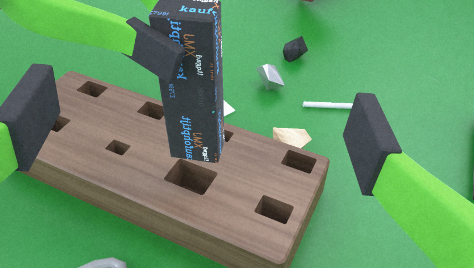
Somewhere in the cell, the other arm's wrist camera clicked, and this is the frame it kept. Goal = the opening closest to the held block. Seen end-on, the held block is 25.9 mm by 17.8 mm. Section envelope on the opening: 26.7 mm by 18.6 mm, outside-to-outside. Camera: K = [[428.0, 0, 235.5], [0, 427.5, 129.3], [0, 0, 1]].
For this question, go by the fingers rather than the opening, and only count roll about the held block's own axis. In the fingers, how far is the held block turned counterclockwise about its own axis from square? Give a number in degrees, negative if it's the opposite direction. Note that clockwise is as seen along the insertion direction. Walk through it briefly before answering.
Across its tip, its midline runs from [176, 146] to [220, 152]
Square in the fingers, that would run from [178, 141] to [217, 156]
So it's rolled about 16° counterclockwise
Answer: +16
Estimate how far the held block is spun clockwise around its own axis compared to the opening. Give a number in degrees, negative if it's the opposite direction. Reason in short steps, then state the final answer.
Across its tip, its midline runs from [176, 146] to [220, 152]
Matched to the opening, that would run from [178, 141] to [217, 156]
So it's rolled about 16° counterclockwise
Answer: -16
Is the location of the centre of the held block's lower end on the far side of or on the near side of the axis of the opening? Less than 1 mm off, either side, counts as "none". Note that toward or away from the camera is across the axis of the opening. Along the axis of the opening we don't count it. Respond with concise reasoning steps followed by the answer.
Tip at [198, 149], opening at [190, 176]
Gap along the axis ≈ 26.4 mm
Pushed straight in, it lands at [200, 180]
Its miss has a component of 5.3 px to the near side
Scale that way ≈ 1.33 px/mm
Offset = 5.3 / 1.33 = 4.0 mm
Answer: Near side
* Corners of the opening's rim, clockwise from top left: [179, 158], [218, 173], [202, 195], [162, 179]
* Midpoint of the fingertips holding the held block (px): [195, 52]
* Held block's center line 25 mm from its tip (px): [194, 114]
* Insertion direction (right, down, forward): [0.00, 0.72, 0.69]
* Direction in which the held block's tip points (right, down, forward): [0.00, 0.72, 0.69]
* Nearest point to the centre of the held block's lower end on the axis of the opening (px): [187, 144]
